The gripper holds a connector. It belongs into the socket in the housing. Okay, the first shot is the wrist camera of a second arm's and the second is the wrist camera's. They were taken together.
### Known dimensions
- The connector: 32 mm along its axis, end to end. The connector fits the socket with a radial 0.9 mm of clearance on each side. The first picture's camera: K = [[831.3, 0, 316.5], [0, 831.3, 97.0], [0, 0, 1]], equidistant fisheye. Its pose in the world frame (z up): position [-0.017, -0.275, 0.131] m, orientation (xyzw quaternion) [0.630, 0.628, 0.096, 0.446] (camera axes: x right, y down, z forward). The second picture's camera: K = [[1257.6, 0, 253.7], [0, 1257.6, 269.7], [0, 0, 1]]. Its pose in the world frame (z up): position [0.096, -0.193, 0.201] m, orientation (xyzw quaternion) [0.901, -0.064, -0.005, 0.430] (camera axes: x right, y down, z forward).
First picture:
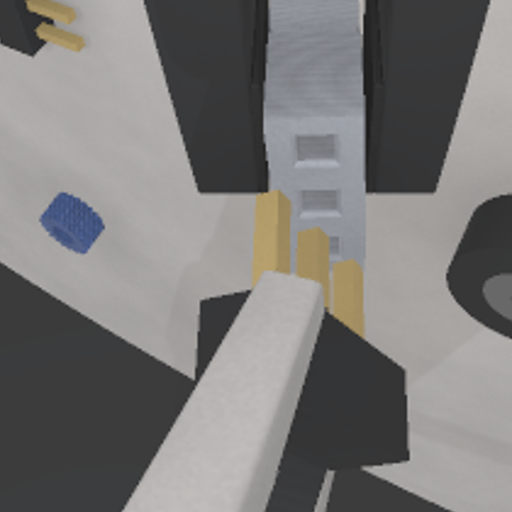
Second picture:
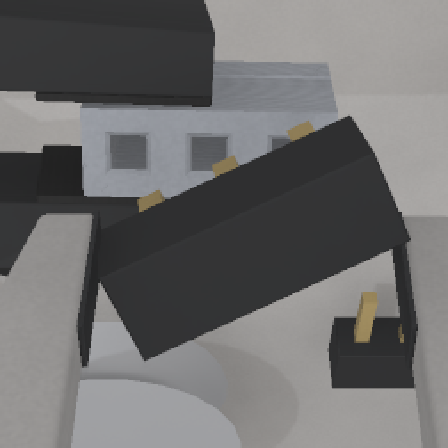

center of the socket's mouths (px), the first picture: [319, 204]
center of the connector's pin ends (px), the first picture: [313, 234]
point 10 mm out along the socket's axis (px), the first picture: [319, 259]
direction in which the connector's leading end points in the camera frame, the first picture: [0.00, -0.79, 0.61]
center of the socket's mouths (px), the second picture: [208, 155]
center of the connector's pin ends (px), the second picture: [227, 170]
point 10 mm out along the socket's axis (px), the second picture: [206, 179]
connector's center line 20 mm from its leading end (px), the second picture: [244, 223]
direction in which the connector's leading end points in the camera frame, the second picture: [-0.13, -0.42, 0.90]
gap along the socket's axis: 3.6 mm
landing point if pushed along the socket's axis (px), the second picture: [228, 162]
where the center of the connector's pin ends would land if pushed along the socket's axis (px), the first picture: [313, 215]
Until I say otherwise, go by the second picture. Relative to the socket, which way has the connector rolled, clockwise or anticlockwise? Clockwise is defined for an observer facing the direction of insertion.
anticlockwise
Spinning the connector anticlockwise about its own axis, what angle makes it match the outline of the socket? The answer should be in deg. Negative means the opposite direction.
-24.8
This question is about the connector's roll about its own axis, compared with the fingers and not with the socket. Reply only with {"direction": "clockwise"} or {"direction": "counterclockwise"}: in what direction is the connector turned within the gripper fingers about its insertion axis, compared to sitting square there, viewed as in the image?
{"direction": "counterclockwise"}
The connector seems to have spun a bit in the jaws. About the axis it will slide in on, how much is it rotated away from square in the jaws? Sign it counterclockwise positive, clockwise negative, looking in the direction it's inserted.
24.0°
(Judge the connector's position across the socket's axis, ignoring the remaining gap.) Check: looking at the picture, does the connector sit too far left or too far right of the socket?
Too far right
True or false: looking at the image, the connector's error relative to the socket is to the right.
True
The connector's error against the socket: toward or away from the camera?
Away
